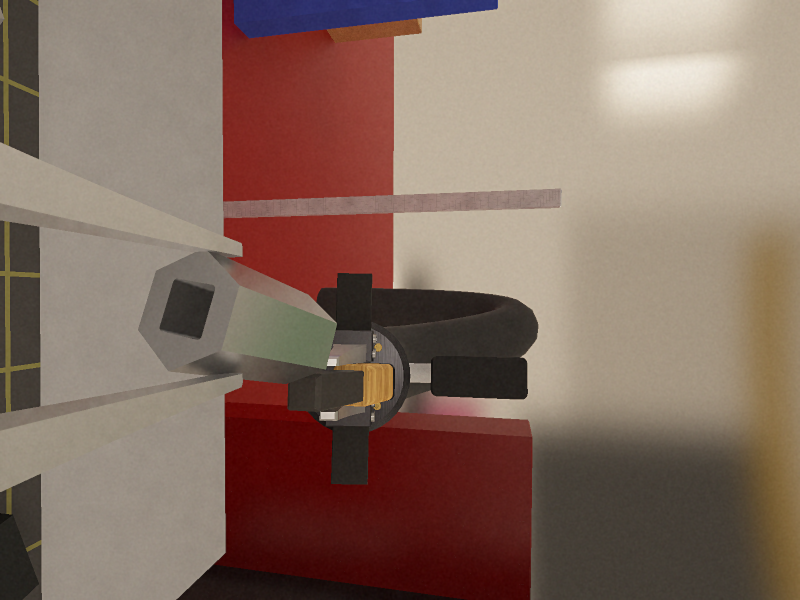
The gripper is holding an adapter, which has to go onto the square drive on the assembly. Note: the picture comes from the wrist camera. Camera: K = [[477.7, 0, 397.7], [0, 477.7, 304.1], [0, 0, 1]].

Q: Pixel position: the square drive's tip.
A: (302, 392)
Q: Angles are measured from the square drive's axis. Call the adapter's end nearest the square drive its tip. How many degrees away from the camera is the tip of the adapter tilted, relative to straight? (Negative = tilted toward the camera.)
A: -2°
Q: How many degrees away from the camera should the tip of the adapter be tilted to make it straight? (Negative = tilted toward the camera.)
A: 2°
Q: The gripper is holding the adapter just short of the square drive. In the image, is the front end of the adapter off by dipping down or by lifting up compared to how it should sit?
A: down
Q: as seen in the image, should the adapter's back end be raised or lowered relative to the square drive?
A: it should be lowered.
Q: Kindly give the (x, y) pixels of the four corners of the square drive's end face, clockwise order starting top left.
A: (288, 376), (317, 376), (315, 409), (287, 407)
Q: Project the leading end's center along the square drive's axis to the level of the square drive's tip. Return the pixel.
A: (305, 339)
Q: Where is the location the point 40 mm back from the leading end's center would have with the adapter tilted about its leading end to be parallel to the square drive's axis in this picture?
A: (218, 333)
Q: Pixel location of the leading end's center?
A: (297, 339)
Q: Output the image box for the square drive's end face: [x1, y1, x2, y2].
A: [287, 376, 317, 409]
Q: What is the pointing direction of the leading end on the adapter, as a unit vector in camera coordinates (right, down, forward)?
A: [0.34, 0.21, 0.92]
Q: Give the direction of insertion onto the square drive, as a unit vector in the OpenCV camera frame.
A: [0.30, 0.10, 0.95]
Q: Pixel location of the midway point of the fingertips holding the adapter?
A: (234, 314)
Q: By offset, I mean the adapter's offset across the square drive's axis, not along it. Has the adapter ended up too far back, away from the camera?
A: No
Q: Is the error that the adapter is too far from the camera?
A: No
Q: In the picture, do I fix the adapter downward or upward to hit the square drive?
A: Fix it downward in the picture.
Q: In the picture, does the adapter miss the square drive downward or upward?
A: It misses upward in the picture.
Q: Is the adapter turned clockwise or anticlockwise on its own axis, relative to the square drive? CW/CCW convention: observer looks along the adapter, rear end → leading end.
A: Clockwise
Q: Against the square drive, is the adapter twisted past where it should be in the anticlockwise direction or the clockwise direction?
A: clockwise
